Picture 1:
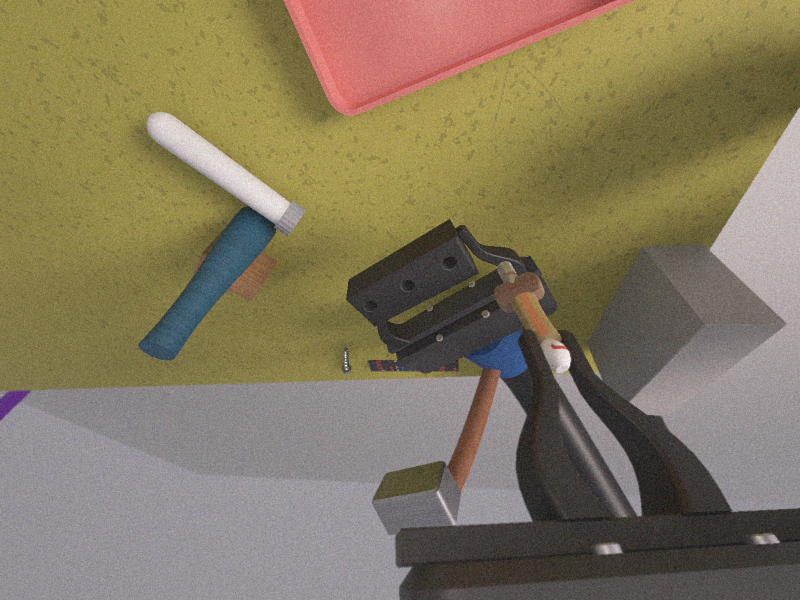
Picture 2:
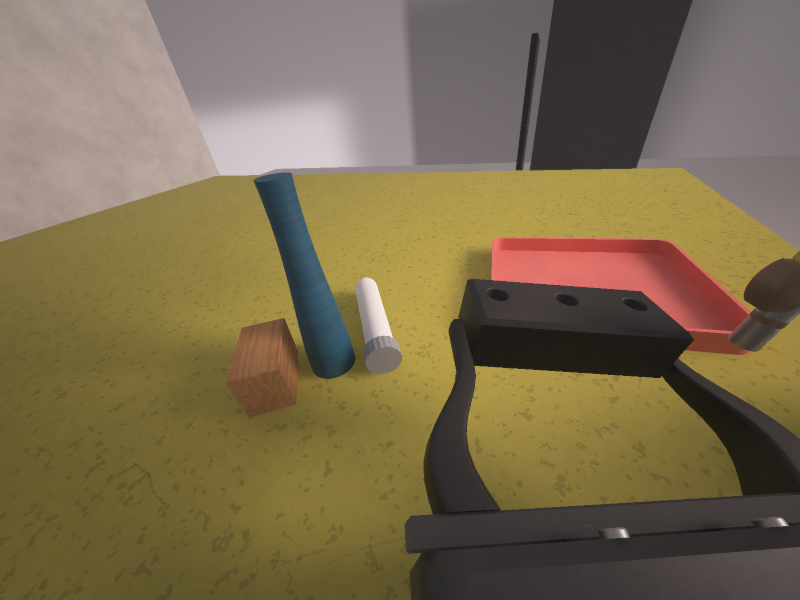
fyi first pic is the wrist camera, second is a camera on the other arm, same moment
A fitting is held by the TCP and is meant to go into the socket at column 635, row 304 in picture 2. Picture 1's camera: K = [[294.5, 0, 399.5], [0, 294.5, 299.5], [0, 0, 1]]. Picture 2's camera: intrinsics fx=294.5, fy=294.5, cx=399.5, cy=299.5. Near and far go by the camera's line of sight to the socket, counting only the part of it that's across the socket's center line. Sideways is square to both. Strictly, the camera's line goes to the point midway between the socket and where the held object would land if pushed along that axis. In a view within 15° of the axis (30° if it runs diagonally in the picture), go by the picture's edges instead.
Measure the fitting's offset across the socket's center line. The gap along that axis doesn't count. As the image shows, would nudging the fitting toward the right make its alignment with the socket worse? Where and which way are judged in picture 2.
Yes
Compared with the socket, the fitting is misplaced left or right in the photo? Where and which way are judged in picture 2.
Right
